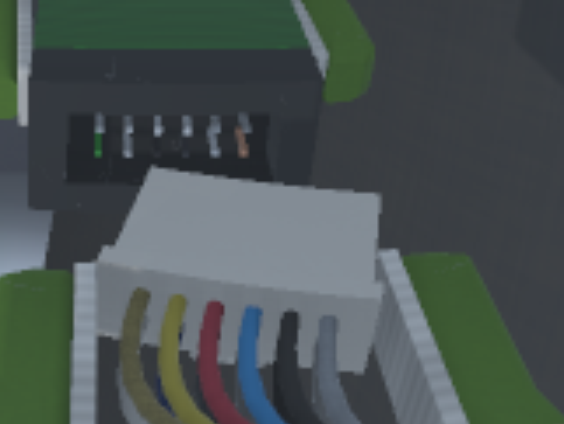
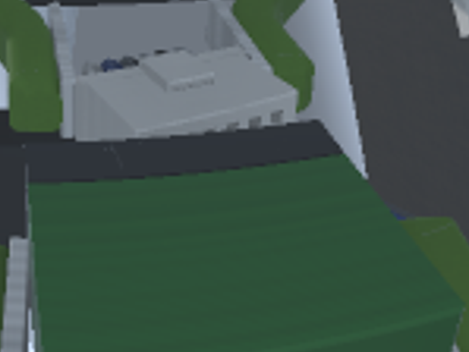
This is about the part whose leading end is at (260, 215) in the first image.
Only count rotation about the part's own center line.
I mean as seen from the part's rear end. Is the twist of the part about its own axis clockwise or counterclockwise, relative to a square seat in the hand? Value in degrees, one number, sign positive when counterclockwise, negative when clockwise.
0

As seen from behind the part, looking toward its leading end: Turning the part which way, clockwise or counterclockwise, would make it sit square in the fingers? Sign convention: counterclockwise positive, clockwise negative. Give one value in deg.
0

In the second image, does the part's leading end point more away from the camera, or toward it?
Toward

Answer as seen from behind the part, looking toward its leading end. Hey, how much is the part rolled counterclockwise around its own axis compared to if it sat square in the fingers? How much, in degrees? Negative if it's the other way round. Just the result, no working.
0
